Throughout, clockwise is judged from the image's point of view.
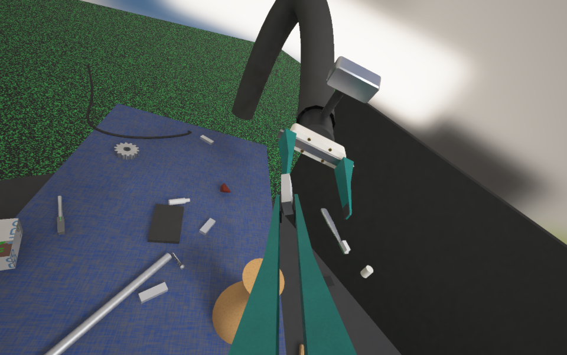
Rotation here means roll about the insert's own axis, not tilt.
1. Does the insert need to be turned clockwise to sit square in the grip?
yes
